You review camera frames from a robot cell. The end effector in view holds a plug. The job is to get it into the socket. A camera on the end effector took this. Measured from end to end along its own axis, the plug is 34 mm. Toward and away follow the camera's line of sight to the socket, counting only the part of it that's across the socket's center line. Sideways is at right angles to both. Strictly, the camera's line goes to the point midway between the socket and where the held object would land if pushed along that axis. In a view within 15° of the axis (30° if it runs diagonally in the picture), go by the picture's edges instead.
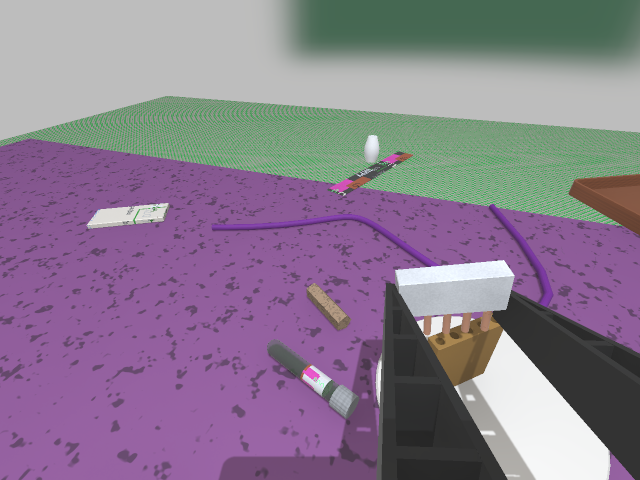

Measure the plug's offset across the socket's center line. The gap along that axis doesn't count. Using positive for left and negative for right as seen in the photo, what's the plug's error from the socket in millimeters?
+8.4 mm

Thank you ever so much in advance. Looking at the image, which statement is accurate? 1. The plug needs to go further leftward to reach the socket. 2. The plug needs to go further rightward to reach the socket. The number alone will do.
2

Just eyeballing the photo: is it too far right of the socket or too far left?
It's too far left.

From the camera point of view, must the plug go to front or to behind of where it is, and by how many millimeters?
To behind, 12.2 mm

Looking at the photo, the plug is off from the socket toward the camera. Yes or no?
Yes

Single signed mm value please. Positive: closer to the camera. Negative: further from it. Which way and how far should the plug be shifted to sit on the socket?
-12.2

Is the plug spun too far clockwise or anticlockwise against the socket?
clockwise

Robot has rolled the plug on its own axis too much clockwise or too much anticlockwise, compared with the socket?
clockwise

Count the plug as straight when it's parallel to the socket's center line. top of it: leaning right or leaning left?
left

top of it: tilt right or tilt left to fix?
right

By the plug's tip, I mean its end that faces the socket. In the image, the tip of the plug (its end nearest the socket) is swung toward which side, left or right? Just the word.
right

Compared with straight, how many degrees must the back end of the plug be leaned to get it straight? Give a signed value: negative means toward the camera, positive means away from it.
+5°

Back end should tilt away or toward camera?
away
